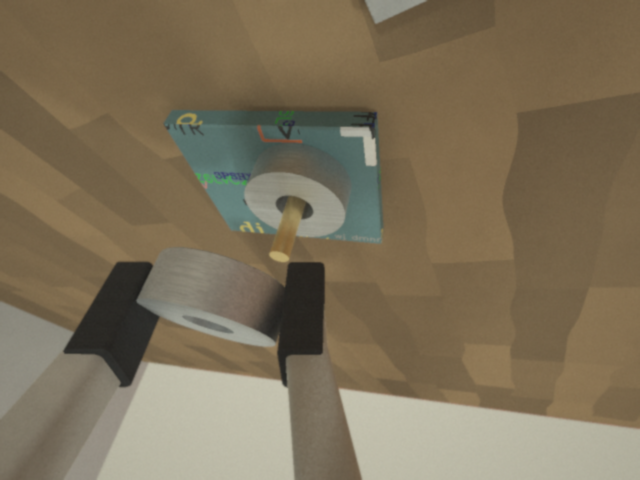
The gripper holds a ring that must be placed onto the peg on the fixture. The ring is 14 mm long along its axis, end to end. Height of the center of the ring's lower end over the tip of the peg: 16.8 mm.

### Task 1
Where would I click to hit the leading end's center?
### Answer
(226, 277)
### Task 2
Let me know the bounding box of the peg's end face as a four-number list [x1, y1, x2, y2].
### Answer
[269, 251, 288, 261]
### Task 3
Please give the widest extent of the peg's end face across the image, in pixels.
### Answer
20 px
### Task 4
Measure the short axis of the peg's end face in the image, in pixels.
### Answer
9 px
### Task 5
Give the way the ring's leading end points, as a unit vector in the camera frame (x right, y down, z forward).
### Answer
[0.25, -0.87, 0.43]
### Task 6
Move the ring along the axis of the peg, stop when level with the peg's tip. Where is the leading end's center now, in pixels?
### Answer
(245, 229)
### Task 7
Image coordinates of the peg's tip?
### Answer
(279, 256)
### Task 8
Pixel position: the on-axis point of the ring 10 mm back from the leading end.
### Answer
(213, 311)
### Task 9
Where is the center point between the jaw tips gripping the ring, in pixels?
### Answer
(225, 281)
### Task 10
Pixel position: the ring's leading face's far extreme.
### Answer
(225, 293)
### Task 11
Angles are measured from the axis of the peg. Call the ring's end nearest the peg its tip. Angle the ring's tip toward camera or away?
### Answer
away
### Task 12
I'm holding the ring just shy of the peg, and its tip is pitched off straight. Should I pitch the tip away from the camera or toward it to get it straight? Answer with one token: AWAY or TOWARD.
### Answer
AWAY
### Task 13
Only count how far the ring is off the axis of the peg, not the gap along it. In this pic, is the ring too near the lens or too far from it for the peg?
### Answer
Too near
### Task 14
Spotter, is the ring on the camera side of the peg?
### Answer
Yes
